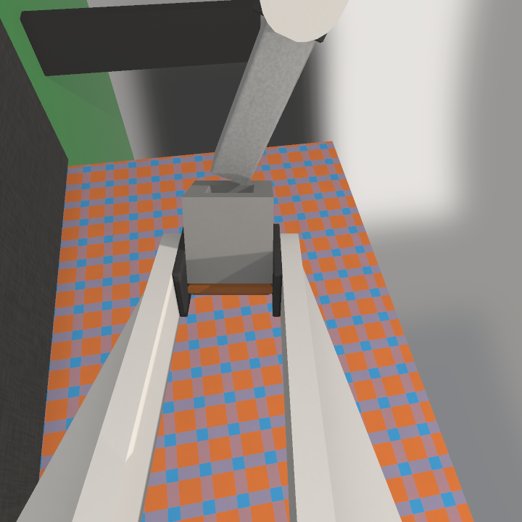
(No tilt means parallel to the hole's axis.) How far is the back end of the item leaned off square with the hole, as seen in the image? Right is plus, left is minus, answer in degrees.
20°

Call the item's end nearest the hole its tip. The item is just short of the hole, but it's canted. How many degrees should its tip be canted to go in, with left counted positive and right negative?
-20°

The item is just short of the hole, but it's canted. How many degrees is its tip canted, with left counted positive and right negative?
+20°

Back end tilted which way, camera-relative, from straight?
Toward the camera.

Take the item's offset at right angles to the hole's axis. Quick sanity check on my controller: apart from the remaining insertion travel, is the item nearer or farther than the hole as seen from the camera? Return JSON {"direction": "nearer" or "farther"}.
{"direction": "farther"}

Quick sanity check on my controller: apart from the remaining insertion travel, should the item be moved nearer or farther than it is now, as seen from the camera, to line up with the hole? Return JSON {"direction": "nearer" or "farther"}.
{"direction": "nearer"}

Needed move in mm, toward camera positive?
6.6 mm
